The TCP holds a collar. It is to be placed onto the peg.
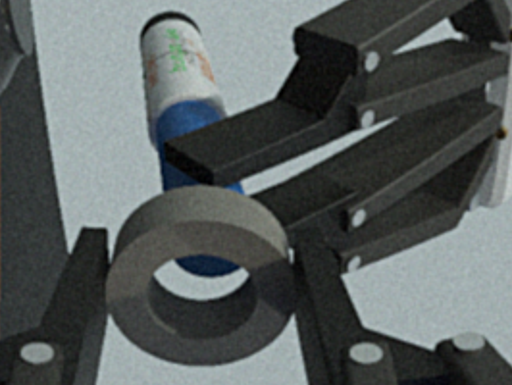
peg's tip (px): [214, 244]
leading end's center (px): [201, 259]
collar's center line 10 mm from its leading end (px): [201, 286]
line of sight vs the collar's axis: 32.8°
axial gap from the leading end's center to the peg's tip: 0.3 cm
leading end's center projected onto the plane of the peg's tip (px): [199, 251]
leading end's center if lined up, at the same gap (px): [216, 252]
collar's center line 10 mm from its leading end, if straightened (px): [206, 289]

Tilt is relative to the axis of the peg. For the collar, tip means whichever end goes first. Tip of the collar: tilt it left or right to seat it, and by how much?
Left by 5.5°

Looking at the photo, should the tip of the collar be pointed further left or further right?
It should be pointed further left.

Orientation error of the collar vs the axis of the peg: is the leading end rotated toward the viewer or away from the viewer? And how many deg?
away, 4.3°

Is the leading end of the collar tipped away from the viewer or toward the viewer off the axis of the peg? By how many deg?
away, 4.3°

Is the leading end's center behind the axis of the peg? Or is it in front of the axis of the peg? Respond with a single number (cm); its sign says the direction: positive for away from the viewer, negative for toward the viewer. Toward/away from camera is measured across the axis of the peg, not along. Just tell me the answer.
+0.1

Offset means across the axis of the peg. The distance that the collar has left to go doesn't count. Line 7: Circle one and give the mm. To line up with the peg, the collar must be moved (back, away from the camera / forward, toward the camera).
Forward, toward the camera, 1 mm
